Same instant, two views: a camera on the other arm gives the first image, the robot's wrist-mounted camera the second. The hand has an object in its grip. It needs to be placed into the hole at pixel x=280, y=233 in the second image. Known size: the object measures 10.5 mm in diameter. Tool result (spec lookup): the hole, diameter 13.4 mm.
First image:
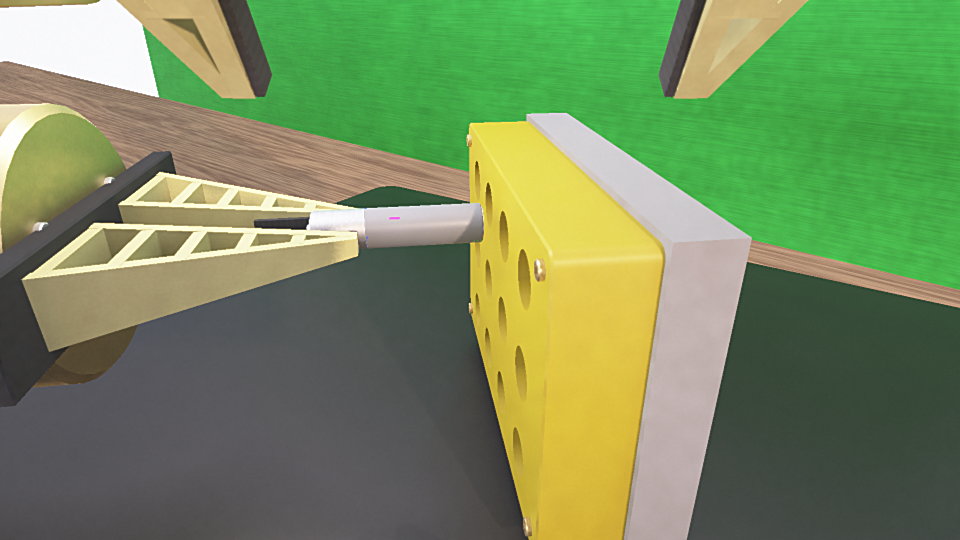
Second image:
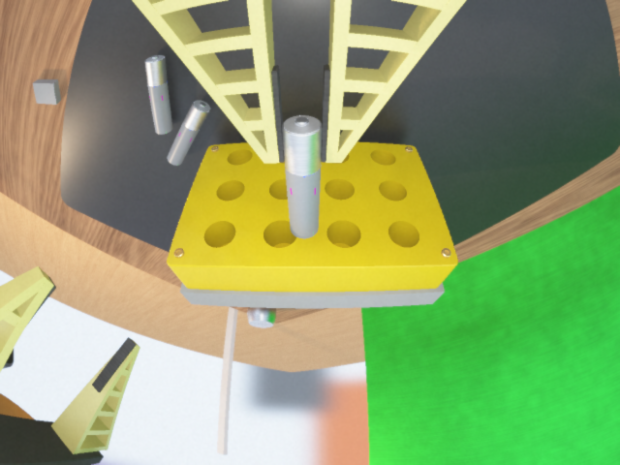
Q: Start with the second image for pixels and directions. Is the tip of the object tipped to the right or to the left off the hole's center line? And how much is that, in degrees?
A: 0 deg

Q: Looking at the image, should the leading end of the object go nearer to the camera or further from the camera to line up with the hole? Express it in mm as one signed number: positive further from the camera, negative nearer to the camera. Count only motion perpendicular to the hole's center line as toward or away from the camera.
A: +2

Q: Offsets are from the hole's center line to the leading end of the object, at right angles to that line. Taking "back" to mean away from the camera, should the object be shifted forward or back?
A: back
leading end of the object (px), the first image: (481, 222)
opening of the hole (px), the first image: (503, 236)
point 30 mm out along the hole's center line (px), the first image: (384, 243)
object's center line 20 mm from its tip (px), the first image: (406, 226)
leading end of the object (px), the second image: (304, 227)
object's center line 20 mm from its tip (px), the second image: (303, 189)
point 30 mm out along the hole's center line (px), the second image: (272, 175)
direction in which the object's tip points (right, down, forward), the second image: [0.00, 0.57, 0.82]
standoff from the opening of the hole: 4 mm
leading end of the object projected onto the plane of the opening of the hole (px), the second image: (304, 234)
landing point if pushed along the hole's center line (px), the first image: (497, 221)
